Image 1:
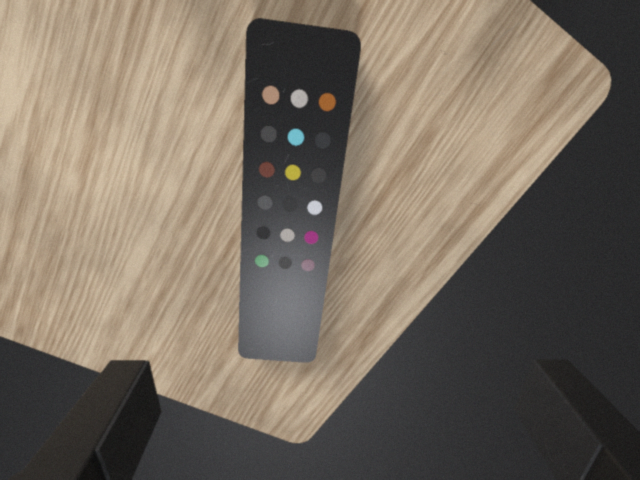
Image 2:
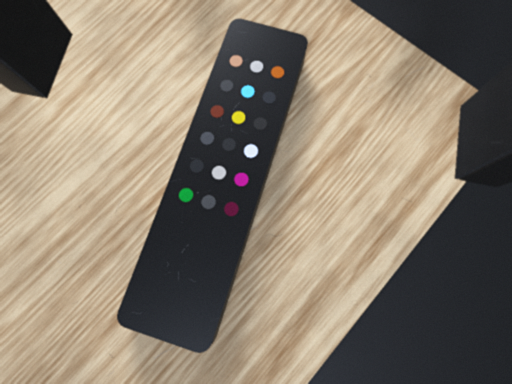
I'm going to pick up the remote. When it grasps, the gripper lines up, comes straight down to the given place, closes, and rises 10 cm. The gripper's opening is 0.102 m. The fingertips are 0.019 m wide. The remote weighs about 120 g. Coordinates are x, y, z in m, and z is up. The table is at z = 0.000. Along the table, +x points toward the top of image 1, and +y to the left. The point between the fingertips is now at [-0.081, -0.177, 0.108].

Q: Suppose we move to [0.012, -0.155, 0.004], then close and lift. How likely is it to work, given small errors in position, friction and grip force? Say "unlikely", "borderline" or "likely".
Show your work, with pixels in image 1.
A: Open fingertips: [157, 33] and [394, 40]
Their height above the table: 0.004 m
Way in: clear.
The fingers overlap it by 0.015 m from their tips.
Width at the pads: 0.046 m
Once gripped, the pads press on it head-on.
Weight: about 120 g
Center of mass: [289, 220], 0.083 m horizontally from the middle of where it's gripped
The pads can hold that.
Answer: likely

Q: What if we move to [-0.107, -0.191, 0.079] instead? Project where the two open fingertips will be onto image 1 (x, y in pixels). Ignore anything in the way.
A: [237, 373] and [501, 373]

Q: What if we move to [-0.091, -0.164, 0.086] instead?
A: [149, 356] and [444, 356]

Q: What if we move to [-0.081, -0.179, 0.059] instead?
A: [210, 287] and [461, 288]

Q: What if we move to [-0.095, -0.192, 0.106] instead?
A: [222, 412] and [556, 410]
